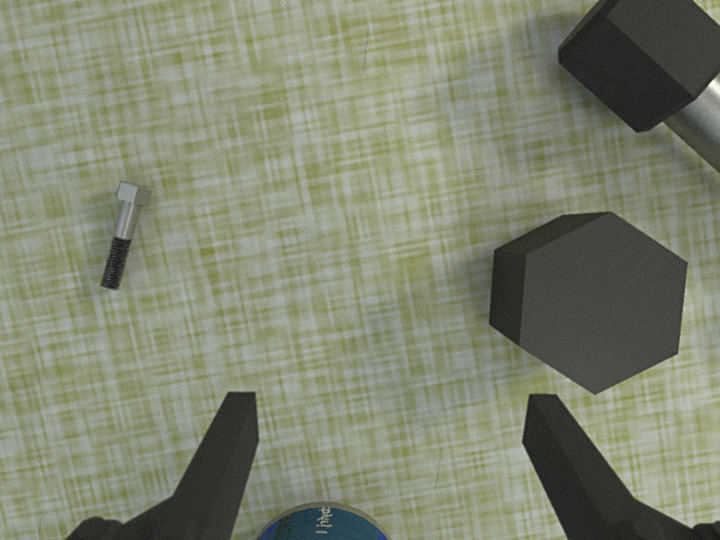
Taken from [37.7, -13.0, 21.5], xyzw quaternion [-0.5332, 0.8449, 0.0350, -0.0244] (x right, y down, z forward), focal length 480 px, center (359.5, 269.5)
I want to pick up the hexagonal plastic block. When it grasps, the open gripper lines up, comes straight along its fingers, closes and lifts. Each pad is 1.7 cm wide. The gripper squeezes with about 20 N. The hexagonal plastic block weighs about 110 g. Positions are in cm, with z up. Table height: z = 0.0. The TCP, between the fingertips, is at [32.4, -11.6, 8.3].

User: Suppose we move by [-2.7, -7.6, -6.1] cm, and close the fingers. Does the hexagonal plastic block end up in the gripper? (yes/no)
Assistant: yes

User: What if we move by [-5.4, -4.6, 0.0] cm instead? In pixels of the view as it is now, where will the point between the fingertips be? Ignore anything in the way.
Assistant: [614, 515]

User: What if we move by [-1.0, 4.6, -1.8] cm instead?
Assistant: [272, 482]

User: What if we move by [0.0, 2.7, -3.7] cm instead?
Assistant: [317, 409]
